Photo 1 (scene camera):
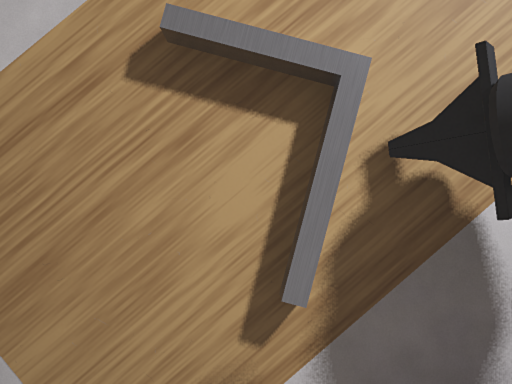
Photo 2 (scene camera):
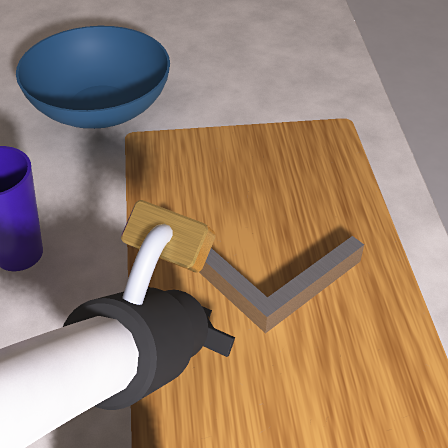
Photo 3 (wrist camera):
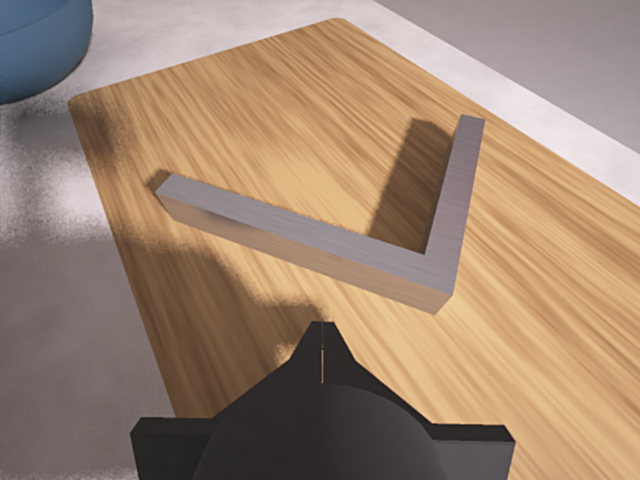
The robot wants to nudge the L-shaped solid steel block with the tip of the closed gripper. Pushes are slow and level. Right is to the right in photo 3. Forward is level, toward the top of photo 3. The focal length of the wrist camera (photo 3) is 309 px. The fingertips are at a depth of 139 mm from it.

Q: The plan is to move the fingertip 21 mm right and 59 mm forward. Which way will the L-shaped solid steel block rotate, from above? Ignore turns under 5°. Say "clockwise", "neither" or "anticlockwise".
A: neither
